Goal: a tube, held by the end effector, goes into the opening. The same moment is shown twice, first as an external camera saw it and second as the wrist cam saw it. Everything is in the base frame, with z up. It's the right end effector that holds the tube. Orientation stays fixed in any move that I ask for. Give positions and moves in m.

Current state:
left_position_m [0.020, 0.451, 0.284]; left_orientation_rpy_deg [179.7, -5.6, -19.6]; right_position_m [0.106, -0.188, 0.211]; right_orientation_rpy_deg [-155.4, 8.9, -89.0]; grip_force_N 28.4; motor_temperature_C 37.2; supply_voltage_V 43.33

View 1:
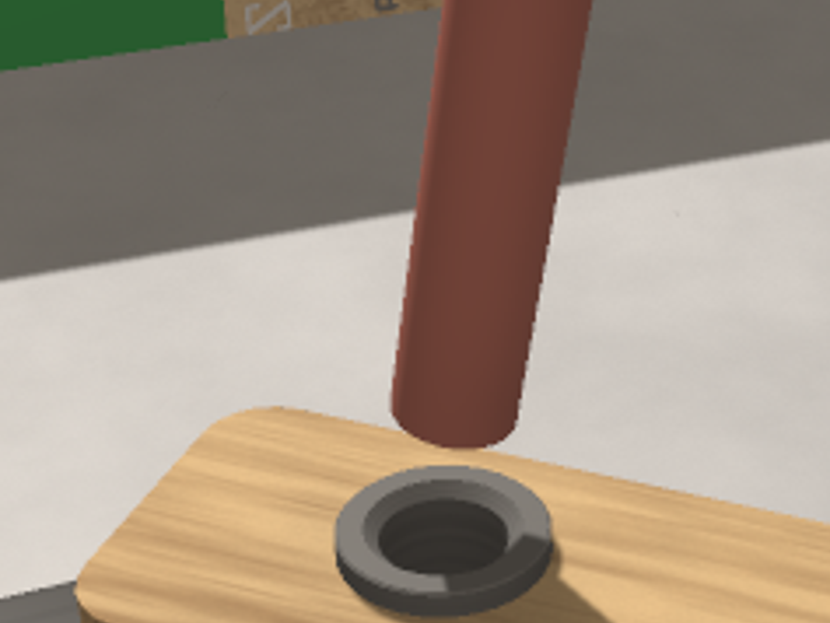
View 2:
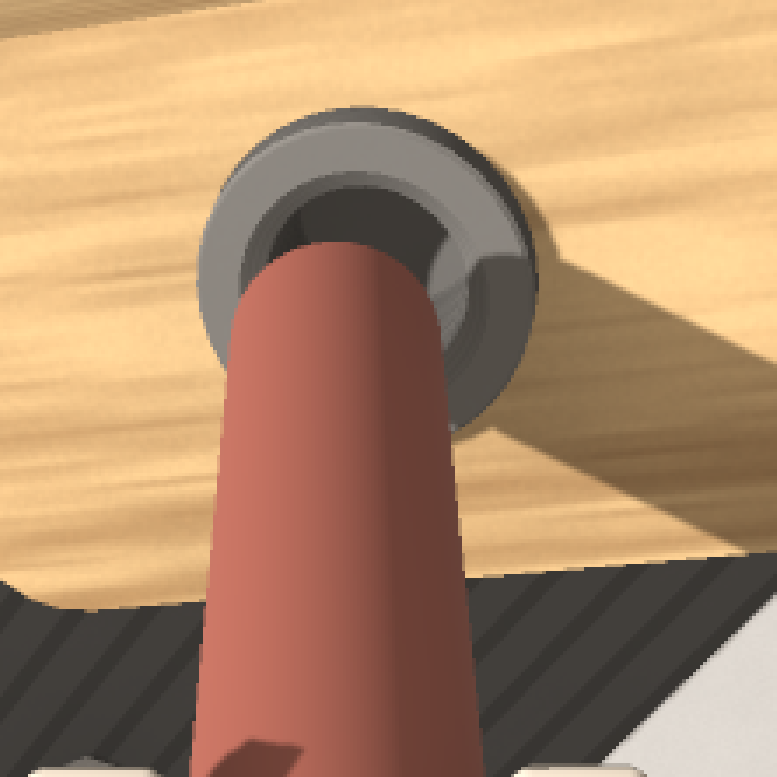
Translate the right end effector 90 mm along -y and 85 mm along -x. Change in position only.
[-0.085, -0.090, 0.000]
